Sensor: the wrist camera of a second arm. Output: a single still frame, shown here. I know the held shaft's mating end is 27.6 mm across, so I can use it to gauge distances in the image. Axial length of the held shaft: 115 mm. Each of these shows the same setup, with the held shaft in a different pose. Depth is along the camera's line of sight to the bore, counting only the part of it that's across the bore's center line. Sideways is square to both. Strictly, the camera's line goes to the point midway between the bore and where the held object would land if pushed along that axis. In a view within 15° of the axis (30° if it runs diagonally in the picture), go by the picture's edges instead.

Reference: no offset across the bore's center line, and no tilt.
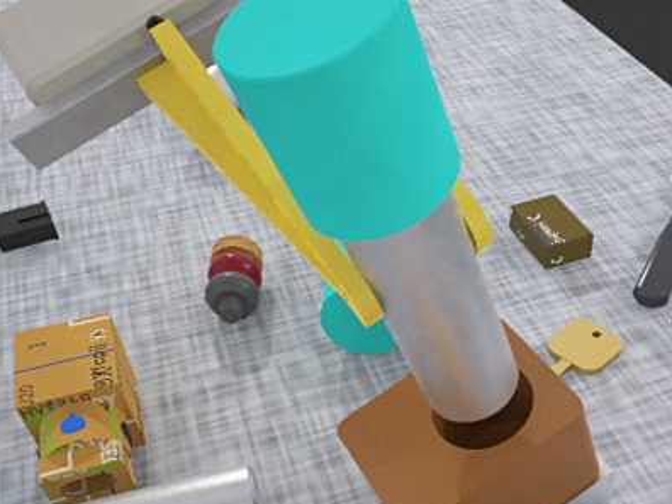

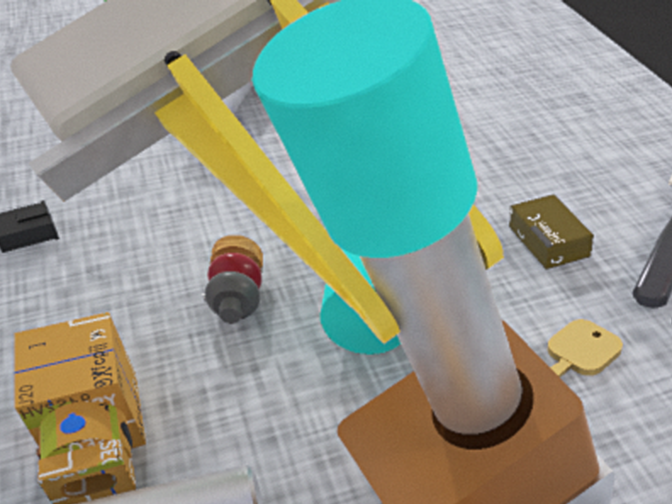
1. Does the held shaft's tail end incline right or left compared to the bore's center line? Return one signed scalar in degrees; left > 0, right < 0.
-2

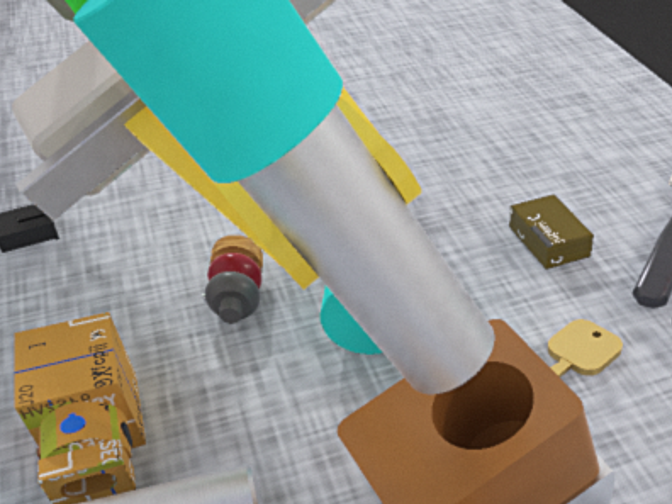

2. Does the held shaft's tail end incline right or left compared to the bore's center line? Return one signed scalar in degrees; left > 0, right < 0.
10

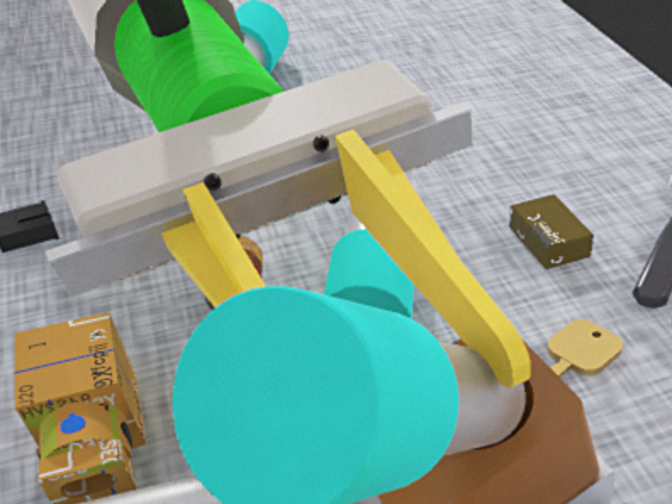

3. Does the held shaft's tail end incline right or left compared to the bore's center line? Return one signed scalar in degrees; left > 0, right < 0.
15
